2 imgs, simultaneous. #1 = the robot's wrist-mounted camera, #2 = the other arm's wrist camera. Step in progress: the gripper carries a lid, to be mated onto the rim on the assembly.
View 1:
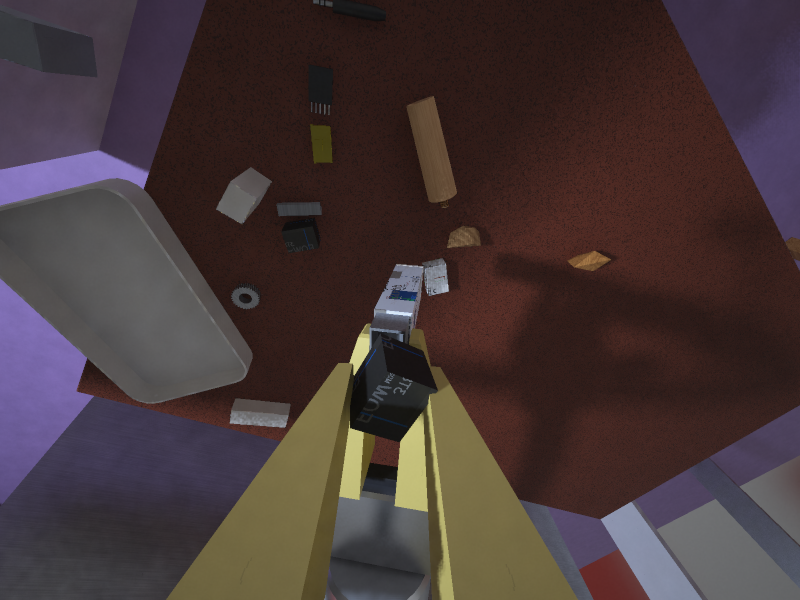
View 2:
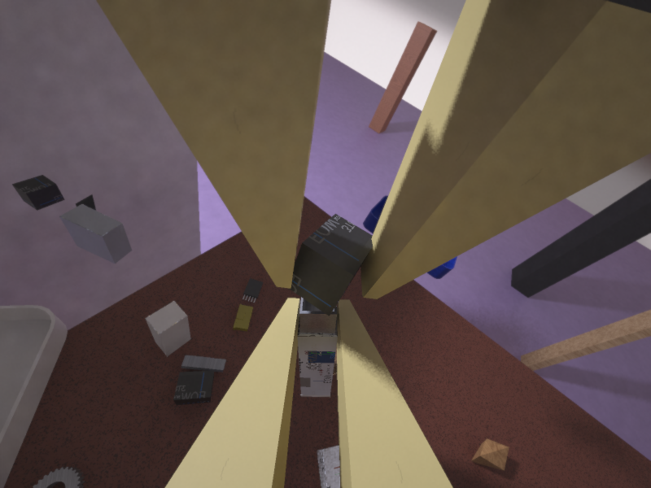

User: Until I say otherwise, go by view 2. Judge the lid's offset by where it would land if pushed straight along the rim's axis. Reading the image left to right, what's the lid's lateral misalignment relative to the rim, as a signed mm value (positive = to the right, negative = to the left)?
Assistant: +1.6 mm

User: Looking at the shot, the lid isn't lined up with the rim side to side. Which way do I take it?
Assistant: Left

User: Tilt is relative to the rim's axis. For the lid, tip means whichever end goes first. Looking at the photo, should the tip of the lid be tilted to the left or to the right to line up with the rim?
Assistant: To the right.

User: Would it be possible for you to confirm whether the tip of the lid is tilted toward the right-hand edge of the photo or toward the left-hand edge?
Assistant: It is tilted toward the left-hand edge.

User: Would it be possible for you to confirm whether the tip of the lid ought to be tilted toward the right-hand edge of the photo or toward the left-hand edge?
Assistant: It ought to be tilted toward the right-hand edge.

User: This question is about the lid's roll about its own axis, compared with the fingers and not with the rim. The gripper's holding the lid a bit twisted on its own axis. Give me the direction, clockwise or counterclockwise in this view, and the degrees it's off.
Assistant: Clockwise, 27°

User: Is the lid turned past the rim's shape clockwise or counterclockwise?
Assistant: clockwise

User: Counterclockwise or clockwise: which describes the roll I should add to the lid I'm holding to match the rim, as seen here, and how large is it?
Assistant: Counterclockwise, 28°.

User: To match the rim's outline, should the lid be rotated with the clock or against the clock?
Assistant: against

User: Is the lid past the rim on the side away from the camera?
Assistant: No
